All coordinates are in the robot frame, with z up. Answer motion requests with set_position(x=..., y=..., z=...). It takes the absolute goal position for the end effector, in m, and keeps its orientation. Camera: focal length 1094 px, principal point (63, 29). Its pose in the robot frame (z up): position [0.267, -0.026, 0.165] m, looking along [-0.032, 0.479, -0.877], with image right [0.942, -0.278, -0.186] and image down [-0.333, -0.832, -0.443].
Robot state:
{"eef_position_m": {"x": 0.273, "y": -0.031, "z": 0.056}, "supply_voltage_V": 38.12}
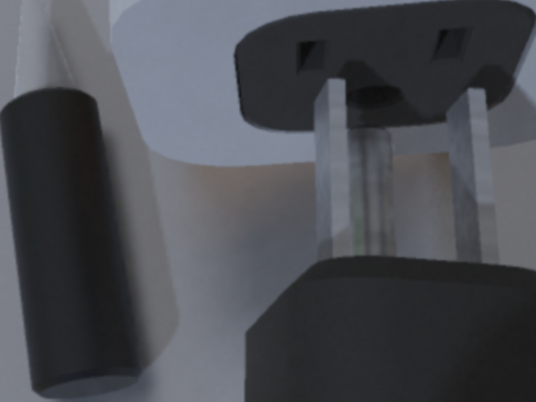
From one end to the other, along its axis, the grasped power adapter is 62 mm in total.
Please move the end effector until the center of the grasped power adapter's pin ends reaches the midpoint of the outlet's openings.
set_position(x=0.274, y=-0.028, z=0.057)
